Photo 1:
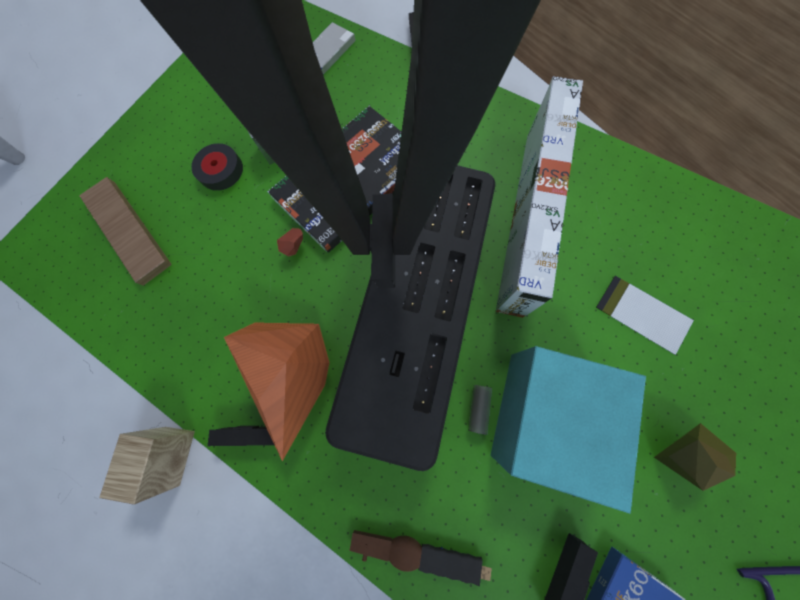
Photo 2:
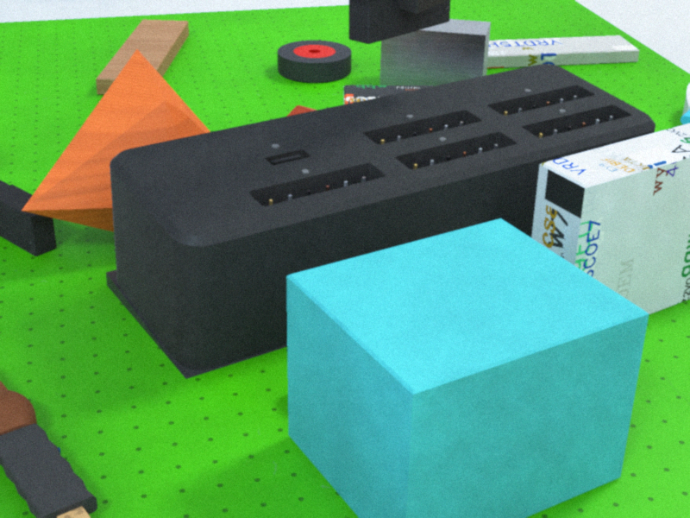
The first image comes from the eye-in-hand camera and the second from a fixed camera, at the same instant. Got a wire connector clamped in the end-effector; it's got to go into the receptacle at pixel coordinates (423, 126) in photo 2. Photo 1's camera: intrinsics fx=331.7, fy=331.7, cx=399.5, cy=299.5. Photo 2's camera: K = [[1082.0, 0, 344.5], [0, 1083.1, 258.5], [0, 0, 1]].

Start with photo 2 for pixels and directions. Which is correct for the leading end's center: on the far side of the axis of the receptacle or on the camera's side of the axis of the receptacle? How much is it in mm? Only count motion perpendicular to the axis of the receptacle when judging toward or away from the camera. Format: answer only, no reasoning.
15.5 mm to the far side
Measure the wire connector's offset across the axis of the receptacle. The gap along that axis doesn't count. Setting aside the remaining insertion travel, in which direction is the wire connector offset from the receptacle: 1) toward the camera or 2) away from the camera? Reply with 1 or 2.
2
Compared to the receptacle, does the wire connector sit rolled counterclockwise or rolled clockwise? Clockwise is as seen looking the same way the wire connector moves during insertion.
counterclockwise
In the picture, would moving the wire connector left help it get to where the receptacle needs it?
No
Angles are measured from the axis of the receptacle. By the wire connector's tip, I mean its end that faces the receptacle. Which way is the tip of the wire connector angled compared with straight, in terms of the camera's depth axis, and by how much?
Toward the camera, 6°
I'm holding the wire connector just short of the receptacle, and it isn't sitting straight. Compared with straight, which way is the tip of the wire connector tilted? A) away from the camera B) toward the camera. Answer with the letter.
B
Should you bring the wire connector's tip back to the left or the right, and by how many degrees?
The left, 4°
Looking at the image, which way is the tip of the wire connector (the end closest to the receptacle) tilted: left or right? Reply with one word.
right
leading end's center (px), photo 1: [386, 249]
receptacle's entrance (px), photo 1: [419, 276]
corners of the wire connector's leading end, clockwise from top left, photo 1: [378, 213], [395, 212], [395, 287], [377, 288]
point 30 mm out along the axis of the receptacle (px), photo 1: [424, 257]
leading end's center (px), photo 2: [400, 30]
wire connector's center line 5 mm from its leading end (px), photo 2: [401, 14]
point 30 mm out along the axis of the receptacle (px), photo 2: [433, 34]
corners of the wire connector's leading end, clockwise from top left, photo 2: [347, 39], [429, 17], [450, 21], [368, 44]
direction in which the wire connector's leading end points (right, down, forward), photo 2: [0.00, 0.90, 0.44]
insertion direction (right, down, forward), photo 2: [-0.06, 0.84, 0.54]
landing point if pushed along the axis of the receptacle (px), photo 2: [394, 103]
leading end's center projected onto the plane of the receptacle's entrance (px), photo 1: [387, 266]
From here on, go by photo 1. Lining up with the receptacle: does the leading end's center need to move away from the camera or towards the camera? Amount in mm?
4.1 mm towards
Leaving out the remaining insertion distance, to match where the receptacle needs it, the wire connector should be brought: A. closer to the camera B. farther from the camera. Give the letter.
A
